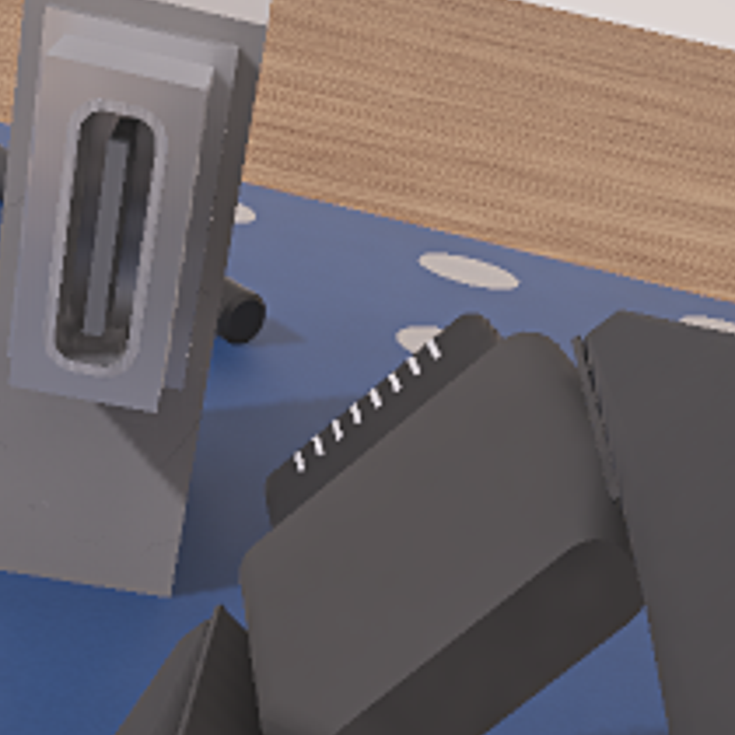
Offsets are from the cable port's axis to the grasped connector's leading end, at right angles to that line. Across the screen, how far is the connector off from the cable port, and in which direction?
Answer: 25.2 mm to the right
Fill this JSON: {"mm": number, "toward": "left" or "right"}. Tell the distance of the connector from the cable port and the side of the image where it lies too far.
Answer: {"mm": 25.2, "toward": "right"}
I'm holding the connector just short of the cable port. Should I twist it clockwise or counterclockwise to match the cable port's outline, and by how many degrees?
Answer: Counterclockwise, 38 degrees.
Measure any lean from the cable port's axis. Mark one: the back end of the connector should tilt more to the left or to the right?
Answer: left
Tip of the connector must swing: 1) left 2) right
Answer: 2
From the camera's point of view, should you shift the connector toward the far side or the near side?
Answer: The near side
